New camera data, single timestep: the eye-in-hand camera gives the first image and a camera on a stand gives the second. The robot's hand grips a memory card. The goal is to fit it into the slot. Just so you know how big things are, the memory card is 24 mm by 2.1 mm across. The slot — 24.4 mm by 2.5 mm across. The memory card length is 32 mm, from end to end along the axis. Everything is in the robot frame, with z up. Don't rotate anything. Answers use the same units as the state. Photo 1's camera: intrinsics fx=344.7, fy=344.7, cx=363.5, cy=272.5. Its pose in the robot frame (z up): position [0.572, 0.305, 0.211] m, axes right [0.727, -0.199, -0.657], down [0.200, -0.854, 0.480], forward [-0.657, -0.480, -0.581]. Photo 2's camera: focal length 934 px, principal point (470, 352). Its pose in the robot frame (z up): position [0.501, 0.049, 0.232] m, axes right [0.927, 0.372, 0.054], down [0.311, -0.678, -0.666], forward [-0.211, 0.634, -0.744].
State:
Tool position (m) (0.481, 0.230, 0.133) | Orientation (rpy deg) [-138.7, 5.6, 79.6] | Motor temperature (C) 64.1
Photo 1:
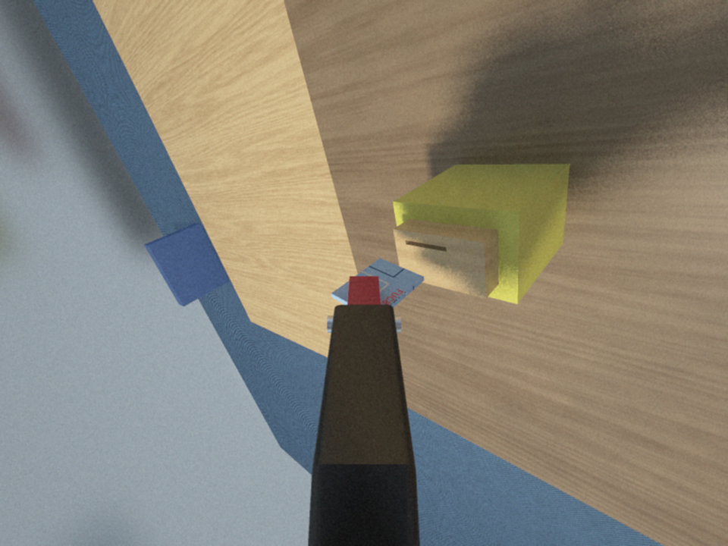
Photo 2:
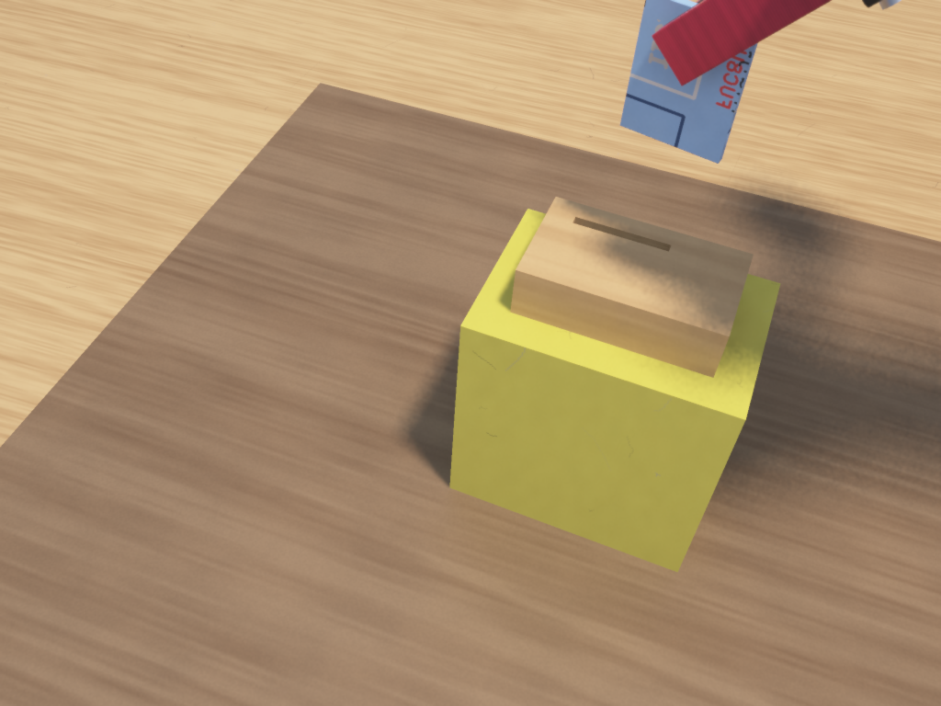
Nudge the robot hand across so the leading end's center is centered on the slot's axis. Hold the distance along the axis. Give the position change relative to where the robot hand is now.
(-0.006, -0.003, 0.000)
